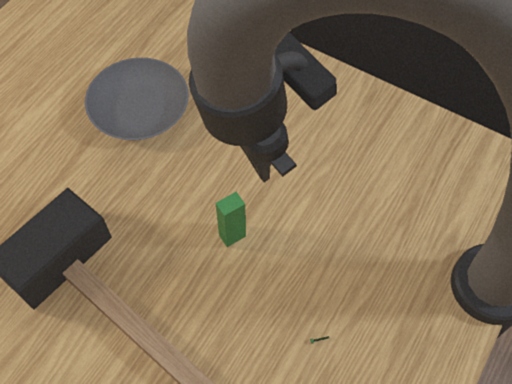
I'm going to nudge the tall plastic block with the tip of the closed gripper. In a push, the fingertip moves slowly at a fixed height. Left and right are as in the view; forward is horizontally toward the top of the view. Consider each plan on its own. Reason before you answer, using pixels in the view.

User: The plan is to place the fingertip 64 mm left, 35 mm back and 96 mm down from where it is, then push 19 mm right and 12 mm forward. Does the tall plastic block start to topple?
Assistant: Center of mass: [231, 220]
Path: [208, 248] to [224, 238]
The push is 5 mm up, and the edge of the base is 13 mm past the center of mass.
Tipping takes table friction over about 2.6, and most tables have less.
Answer: No

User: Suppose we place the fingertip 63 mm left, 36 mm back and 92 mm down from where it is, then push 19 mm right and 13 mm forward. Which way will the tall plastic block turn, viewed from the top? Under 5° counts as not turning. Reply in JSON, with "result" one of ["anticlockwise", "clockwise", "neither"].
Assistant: Center of mass: [231, 220]
Path: [208, 246] to [225, 236]
The line of the push goes through the center of mass.
That leaves almost no lever to turn it.
Answer: {"result": "neither"}

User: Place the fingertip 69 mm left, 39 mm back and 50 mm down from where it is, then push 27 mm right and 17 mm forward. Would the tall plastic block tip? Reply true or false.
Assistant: Center of mass: [231, 220]
Path: [200, 232] to [225, 218]
The push is 52 mm up, and the edge of the base is 13 mm past the center of mass.
Tipping takes table friction over about 0.2, and most tables have more.
Answer: true

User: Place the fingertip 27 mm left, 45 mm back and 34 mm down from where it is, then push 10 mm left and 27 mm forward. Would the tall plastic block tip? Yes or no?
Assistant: Center of mass: [231, 220]
Path: [239, 231] to [230, 209]
The push is 67 mm up, and the edge of the base is 11 mm past the center of mass.
Tipping takes table friction over about 0.2, and most tables have more.
Answer: Yes
